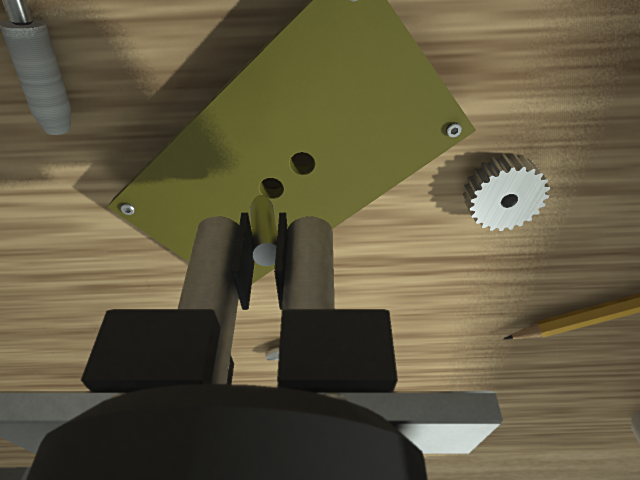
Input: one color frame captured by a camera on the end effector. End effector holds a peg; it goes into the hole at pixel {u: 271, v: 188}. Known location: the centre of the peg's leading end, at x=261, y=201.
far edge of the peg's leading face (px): x=260, y=208
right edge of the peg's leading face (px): x=268, y=202
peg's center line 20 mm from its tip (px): x=264, y=231
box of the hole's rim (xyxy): [259, 178, 283, 198]
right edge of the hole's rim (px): x=283, y=190
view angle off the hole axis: 33 degrees
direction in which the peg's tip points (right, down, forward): [-0.16, -0.51, 0.84]
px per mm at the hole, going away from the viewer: 2.3
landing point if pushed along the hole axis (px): x=265, y=176
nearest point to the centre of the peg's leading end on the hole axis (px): x=267, y=214
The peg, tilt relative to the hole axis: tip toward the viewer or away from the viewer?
away
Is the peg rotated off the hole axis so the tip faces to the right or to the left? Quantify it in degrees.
7 degrees left
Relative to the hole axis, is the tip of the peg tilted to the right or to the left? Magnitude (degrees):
7 degrees left
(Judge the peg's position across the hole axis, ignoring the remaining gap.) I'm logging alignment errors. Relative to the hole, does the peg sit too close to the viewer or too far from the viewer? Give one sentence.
It sits too close to the viewer.
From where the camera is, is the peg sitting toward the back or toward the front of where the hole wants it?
front
